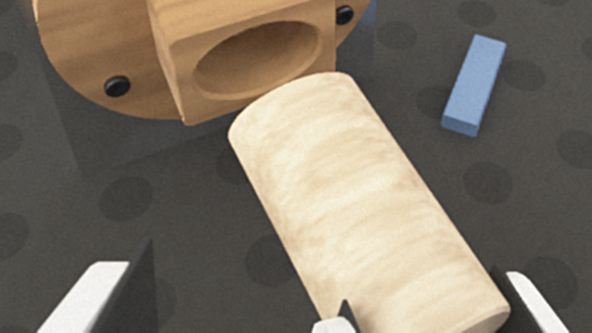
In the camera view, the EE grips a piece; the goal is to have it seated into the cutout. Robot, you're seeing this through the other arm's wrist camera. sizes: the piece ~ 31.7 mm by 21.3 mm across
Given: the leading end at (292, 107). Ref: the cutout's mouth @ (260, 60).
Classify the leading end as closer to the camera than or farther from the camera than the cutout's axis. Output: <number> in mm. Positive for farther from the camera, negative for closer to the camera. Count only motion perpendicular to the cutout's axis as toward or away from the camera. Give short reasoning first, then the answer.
Leading end at (292, 107), cutout at (260, 60)
Gap along the axis ≈ 15.4 mm
Pushed straight in, it lands at (268, 63)
Its miss has a component of 6.1 px farther from the camera
Scale that way ≈ 2.72 px/mm
Offset = 6.1 / 2.72 = 2.2 mm
=> 2.2

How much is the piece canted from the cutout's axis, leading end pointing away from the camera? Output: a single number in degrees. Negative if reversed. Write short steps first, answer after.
If it were straight, the piece would be seen about 53° from end-on
It's seen about 59° from end-on
Its tail end leans 59 - 53 = 6° farther from the camera, so its leading end points closer to the camera
=> -6

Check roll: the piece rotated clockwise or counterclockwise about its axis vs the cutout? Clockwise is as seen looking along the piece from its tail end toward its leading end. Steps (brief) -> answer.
Across its leading end, its midline runs from (231, 132) to (348, 85)
Matched to the cutout, that would run from (231, 133) to (348, 84)
So it's rolled about 2° clockwise
=> clockwise

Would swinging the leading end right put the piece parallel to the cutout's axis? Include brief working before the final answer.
Leading end at (292, 107)
50 mm back along its center line: (409, 301)
If it were straight, that would be at (395, 300)
The difference has a component of 11.8 px right
At about 5.47 px/mm, that's 11.8 / 5.47 = 2.2 mm
Its tail end leans asin(2.2 / 50) = 3° that way, so its leading end points left
=> yes

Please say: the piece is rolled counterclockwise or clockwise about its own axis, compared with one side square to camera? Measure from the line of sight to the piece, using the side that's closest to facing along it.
clockwise
